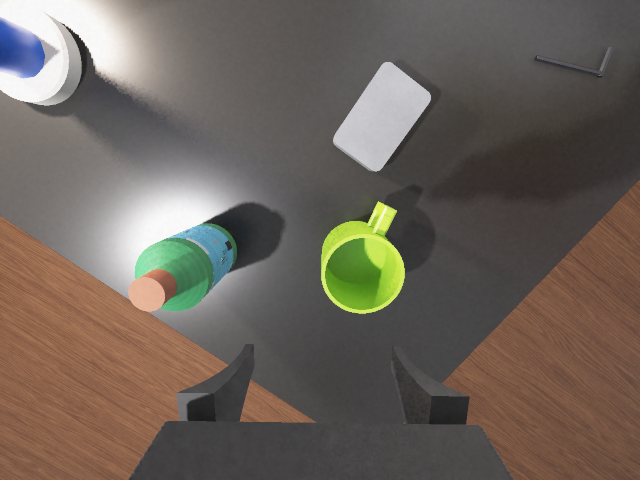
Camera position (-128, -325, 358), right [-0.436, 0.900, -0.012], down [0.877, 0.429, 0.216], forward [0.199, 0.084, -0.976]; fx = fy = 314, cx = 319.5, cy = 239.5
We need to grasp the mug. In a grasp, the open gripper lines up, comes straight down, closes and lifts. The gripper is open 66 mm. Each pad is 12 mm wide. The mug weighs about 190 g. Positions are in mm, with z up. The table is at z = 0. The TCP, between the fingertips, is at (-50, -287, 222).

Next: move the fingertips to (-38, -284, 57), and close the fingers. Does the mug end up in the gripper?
Yes.

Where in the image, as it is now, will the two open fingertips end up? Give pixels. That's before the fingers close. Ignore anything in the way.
(288, 271) and (353, 271)

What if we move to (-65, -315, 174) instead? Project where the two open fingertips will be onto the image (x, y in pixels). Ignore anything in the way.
(240, 272) and (347, 273)

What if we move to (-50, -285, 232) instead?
(254, 369) and (400, 371)

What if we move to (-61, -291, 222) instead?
(257, 333) and (396, 334)

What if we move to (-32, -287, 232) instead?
(234, 398) and (377, 400)
